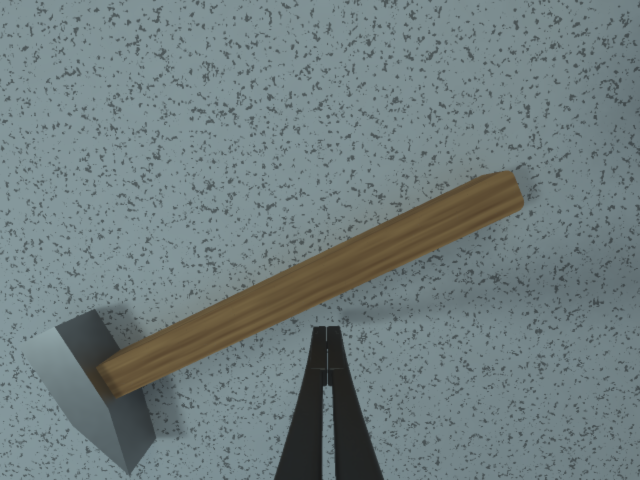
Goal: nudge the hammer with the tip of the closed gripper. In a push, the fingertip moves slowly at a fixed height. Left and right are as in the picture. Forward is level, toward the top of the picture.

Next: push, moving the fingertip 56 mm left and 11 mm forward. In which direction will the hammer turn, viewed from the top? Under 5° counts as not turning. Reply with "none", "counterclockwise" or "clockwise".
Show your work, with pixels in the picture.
The push goes from (326, 332) to (221, 312).
In the picture, it goes mostly left.
The center of mass is at (123, 366). Projected to the push's height, it's at (118, 370).
The push's line passes above the center of mass.
Pushing left, above the center of mass, turns it counterclockwise.
Answer: counterclockwise
